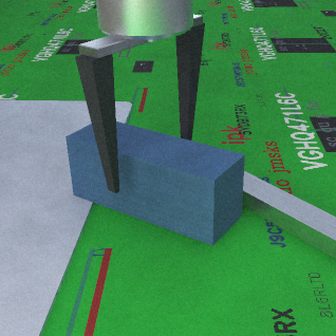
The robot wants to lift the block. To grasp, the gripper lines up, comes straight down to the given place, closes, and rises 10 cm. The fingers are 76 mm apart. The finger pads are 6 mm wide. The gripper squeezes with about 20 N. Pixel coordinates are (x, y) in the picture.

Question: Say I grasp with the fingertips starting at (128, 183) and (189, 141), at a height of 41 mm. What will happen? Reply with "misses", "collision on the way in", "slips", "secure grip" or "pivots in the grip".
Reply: secure grip
